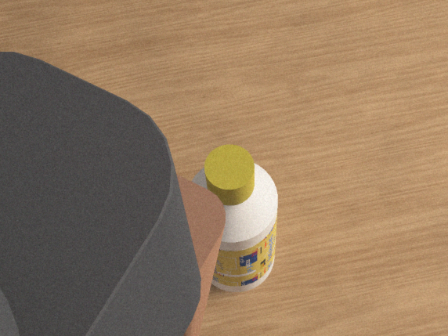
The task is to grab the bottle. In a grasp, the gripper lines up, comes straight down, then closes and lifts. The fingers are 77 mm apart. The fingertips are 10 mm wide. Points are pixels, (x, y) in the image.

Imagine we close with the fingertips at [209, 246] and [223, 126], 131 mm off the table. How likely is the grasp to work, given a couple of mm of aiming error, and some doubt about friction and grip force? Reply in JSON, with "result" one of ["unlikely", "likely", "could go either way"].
{"result": "likely"}
